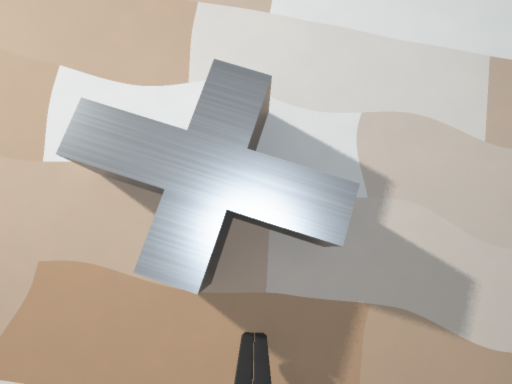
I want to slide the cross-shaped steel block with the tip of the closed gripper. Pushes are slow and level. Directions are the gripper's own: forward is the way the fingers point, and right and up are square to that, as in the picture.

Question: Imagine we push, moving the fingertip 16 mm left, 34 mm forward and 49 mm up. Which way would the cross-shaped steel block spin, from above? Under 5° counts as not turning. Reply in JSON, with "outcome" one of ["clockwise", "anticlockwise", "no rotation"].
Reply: {"outcome": "no rotation"}

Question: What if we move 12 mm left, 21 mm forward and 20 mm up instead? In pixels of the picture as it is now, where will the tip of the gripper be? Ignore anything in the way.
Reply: (229, 266)
